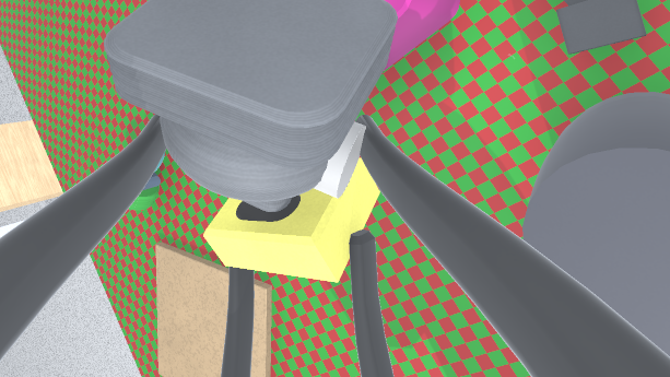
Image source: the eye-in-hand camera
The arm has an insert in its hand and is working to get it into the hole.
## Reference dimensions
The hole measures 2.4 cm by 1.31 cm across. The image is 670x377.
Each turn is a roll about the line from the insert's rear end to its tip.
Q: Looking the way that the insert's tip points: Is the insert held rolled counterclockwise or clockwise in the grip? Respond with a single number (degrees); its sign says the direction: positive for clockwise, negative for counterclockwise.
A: 28.2
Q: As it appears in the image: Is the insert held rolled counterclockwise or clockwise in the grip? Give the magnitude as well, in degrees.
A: 28.2 degrees clockwise
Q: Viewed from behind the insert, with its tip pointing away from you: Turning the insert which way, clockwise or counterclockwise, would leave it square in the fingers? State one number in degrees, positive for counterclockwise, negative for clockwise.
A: 28.2
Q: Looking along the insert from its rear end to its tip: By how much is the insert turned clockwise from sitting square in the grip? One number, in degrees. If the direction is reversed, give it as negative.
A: 28.2
